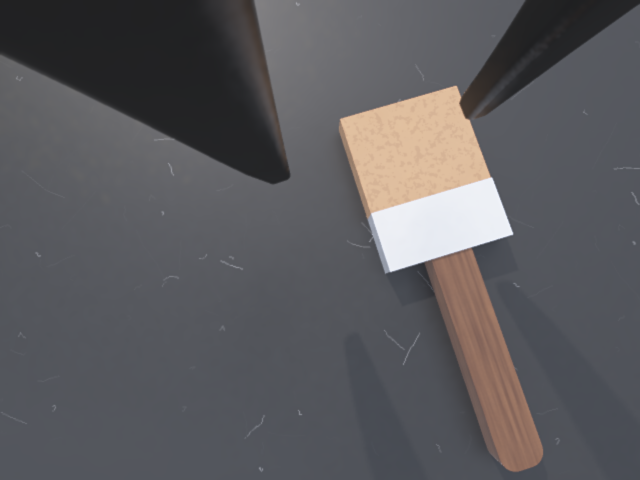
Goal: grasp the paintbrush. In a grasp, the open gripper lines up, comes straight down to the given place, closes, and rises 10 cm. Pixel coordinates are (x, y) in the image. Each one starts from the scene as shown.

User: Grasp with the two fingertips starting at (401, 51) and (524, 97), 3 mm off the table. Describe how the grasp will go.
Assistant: The fingers miss it, and close on air.

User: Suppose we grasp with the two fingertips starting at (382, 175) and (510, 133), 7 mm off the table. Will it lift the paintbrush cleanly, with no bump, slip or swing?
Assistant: No

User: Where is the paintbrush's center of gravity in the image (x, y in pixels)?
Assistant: (441, 237)

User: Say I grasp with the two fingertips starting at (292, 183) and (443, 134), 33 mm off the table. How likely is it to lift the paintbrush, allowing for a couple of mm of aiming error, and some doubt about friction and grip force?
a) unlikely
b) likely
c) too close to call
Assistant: a

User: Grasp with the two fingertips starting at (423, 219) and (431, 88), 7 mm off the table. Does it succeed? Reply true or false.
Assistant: false

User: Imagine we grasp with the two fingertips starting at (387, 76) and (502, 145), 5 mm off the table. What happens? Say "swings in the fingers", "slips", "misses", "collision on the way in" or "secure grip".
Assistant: slips

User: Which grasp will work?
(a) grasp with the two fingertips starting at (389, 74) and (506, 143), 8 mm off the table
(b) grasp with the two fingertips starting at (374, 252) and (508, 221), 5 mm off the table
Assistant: (b)

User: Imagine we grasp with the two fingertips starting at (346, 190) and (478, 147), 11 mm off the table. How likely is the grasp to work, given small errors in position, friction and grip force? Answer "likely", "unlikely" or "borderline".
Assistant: borderline
